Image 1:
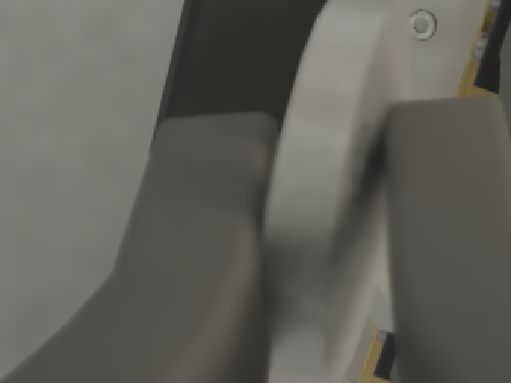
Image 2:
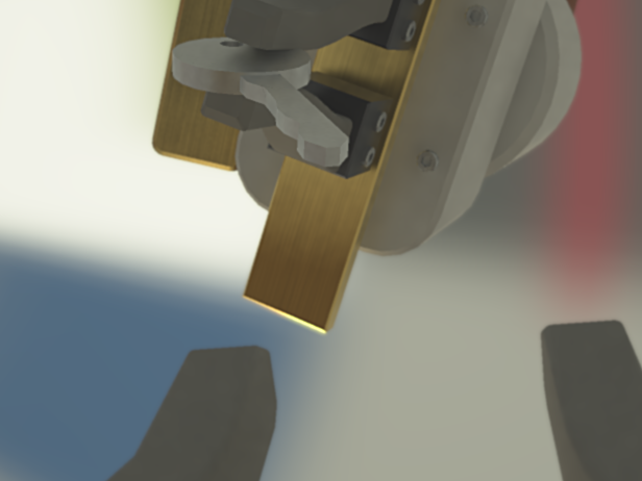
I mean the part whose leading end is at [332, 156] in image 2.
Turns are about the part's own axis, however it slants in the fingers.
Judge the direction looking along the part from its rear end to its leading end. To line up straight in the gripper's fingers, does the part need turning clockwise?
no
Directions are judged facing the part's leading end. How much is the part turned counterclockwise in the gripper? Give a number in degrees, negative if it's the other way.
16
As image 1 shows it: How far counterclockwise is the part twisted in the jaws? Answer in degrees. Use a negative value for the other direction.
-16
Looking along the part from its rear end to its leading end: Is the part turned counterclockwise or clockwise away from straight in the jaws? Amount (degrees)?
16° clockwise
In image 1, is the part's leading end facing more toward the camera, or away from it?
away
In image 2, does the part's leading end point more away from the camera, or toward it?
toward
